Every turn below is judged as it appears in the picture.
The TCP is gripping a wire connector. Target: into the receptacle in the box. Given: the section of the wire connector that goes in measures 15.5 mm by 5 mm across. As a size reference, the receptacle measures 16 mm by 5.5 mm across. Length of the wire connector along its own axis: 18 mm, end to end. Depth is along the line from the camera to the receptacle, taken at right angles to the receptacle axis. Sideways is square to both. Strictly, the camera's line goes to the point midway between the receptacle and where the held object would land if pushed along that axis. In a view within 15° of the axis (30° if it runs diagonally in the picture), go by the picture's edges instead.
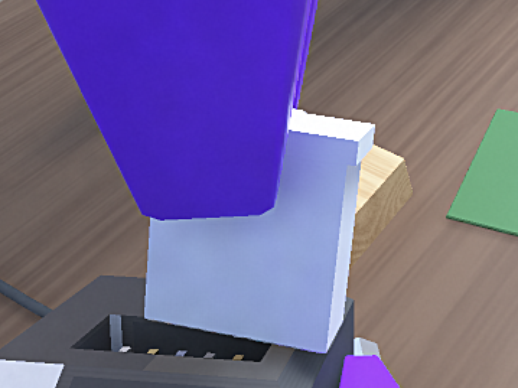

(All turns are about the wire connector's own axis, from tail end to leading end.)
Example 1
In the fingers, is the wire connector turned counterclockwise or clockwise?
clockwise
